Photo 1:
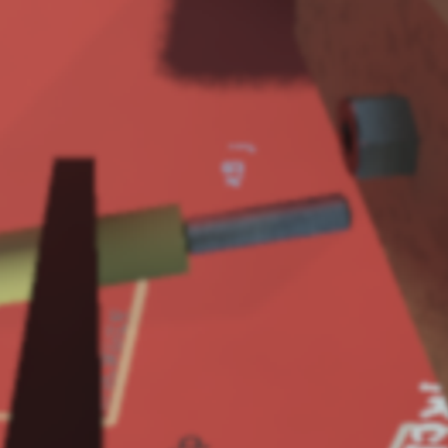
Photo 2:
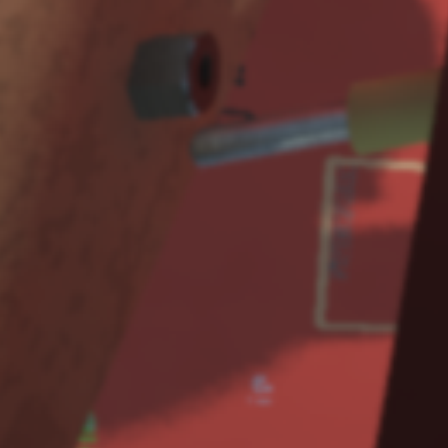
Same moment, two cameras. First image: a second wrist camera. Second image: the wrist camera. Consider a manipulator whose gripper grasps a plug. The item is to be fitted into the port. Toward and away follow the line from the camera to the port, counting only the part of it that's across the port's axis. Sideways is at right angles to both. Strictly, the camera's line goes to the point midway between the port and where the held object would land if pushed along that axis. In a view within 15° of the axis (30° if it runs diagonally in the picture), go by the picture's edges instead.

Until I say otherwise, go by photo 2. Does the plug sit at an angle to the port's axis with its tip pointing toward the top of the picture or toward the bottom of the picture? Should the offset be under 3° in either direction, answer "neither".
Down

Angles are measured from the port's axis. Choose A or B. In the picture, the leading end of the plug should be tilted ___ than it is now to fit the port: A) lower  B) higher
B

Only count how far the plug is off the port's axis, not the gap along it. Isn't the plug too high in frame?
No

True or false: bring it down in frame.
False

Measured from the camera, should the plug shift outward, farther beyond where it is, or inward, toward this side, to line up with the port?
Outward

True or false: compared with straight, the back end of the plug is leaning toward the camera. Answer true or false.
true

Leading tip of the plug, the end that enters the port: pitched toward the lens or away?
Away
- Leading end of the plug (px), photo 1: (349, 210)
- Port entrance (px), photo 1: (347, 137)
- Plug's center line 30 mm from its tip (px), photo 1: (76, 255)
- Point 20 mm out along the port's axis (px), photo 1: (183, 149)
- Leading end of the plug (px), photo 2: (196, 148)
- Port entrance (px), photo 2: (205, 72)
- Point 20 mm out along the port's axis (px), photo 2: (368, 58)
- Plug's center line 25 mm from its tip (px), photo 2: (421, 106)
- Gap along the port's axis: 3.2 mm
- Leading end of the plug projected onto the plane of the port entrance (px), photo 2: (167, 150)
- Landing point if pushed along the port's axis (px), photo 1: (378, 208)

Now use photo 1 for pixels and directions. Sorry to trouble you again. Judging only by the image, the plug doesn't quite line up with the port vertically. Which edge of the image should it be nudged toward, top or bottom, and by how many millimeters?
Top, 8.0 mm

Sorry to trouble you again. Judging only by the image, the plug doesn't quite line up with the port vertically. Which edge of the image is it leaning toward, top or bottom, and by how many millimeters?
Bottom, 8.0 mm
